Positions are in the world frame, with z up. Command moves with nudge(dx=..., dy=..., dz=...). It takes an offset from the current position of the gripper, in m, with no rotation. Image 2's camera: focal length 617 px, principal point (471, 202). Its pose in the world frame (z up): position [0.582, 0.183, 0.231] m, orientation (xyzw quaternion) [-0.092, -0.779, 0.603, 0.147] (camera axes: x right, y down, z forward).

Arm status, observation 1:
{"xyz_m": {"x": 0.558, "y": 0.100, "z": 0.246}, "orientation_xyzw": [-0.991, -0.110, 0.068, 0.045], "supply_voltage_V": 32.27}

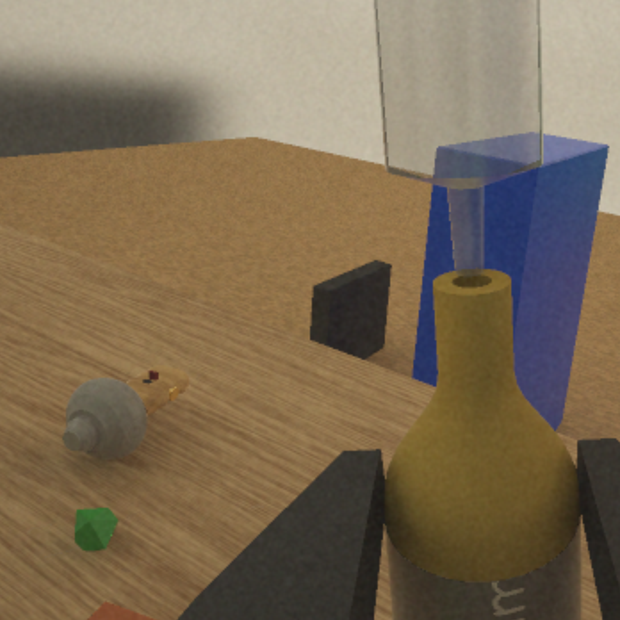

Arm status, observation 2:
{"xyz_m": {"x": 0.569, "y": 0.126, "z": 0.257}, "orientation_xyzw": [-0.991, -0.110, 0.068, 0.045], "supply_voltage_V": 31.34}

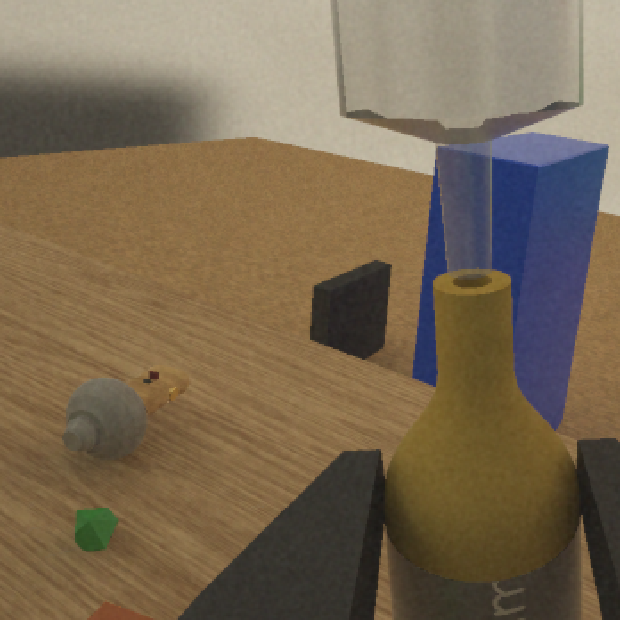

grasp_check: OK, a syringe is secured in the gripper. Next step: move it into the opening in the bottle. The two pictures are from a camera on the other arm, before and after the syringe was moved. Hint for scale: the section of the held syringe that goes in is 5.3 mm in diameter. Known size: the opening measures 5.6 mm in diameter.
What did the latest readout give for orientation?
[-0.991, -0.110, 0.068, 0.045]
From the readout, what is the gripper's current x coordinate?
0.569 m
